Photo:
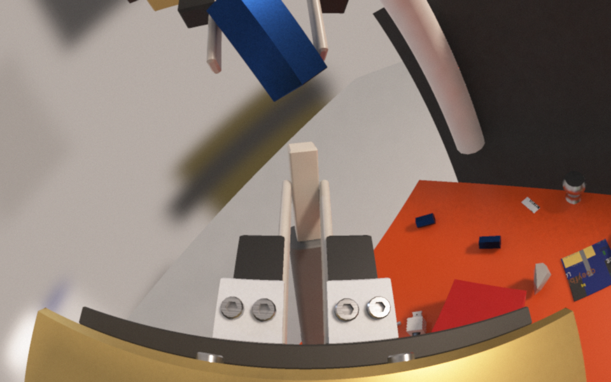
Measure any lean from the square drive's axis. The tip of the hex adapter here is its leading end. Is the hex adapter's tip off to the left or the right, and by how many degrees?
The right, 29°

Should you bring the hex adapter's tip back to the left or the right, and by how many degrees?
The left, 29°

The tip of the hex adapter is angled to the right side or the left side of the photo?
It is angled to the right side.

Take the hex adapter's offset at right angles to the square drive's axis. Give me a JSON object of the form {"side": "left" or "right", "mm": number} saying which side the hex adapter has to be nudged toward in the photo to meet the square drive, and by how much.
{"side": "left", "mm": 0.6}

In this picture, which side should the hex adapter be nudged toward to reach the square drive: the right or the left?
It should be nudged toward the left.

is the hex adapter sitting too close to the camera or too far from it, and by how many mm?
too far from the camera, 2.2 mm

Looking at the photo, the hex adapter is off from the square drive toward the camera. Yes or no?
No

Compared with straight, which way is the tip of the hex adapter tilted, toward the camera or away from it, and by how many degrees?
Away from the camera, 3°
